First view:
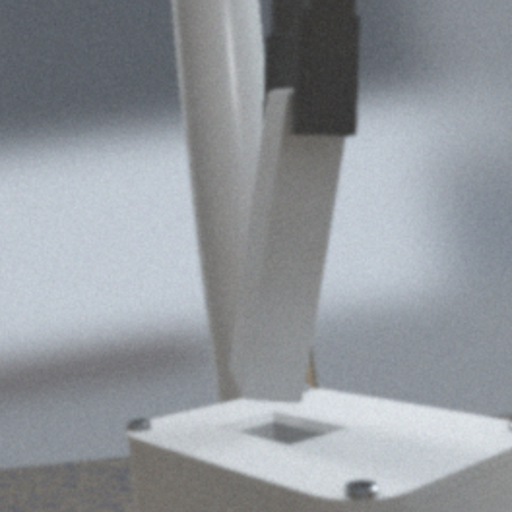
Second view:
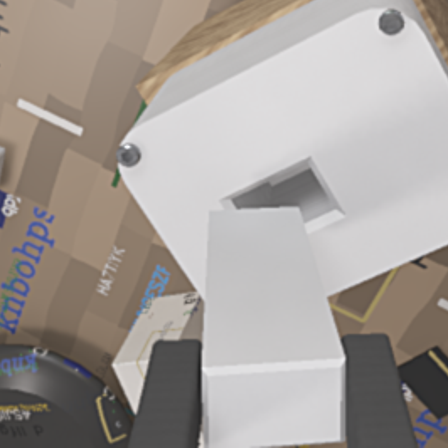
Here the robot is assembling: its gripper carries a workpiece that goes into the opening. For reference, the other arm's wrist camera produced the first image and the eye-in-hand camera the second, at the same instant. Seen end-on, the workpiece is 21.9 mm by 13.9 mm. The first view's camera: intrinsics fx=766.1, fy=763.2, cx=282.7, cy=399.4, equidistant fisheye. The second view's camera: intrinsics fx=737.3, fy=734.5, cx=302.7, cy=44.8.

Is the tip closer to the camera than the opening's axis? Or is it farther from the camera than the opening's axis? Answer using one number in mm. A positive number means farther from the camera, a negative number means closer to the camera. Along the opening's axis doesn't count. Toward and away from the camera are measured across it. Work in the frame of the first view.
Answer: 5
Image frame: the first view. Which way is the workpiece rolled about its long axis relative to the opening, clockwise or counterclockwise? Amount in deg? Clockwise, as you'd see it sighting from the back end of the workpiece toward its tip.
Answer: clockwise, 29°
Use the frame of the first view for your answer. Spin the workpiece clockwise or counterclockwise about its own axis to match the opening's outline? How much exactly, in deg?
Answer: counterclockwise, 29°
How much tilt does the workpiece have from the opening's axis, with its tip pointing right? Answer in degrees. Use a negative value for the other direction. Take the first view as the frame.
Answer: -11
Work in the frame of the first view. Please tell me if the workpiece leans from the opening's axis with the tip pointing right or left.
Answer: left
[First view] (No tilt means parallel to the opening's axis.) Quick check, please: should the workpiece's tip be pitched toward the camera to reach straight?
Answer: Yes
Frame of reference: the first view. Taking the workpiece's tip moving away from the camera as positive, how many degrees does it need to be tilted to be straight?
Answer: -8°
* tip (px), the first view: (263, 386)
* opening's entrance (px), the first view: (281, 426)
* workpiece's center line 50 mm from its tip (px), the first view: (294, 180)
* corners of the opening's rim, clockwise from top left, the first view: (226, 425), (273, 414), (337, 427), (290, 441)
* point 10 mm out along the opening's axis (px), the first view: (278, 385)
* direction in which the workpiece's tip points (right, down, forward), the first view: [-0.15, 0.93, 0.34]
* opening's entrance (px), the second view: (282, 208)
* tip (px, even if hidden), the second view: (254, 234)
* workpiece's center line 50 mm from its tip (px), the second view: (266, 339)
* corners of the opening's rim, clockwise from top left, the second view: (229, 203), (307, 165), (335, 213), (258, 248)
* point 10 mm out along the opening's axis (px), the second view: (278, 228)
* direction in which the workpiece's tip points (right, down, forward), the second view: [-0.11, -0.12, 0.99]
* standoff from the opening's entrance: 9 mm
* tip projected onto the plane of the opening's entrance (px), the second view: (258, 216)
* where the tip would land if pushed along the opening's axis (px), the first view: (265, 422)
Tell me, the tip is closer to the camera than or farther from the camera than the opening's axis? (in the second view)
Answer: farther
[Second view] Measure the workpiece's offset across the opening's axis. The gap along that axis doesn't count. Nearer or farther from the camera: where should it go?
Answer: nearer
